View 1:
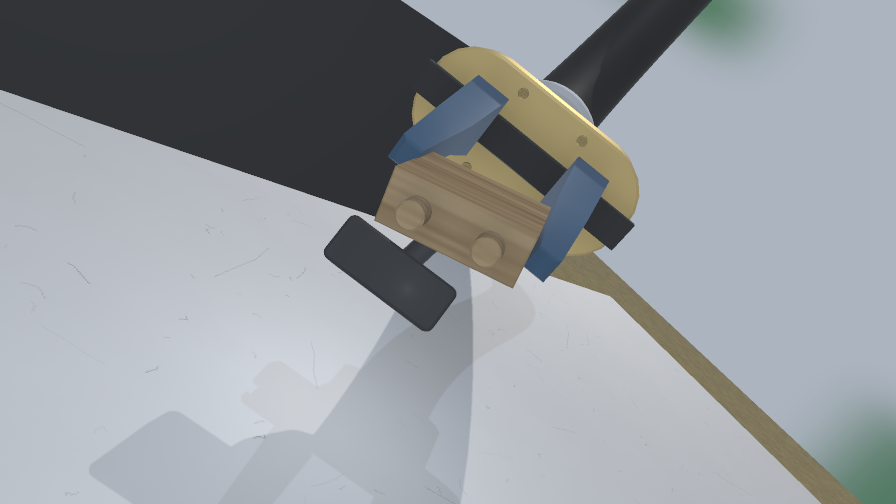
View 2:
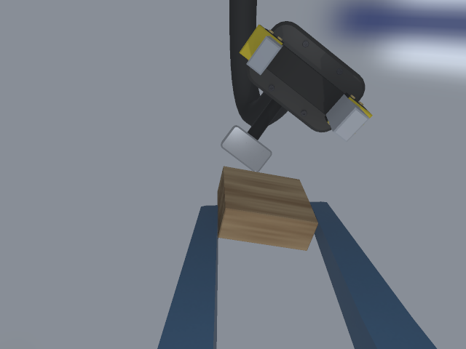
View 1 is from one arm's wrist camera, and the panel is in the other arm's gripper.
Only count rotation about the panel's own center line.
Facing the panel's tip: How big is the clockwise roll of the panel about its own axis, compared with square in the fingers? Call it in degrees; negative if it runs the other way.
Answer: -14.2

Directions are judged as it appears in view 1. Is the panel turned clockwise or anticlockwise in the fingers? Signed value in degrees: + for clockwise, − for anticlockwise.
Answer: -14.2

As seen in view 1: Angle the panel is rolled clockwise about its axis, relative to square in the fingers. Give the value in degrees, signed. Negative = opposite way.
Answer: -14.2

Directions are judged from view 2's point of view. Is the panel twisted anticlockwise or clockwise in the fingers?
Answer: Clockwise
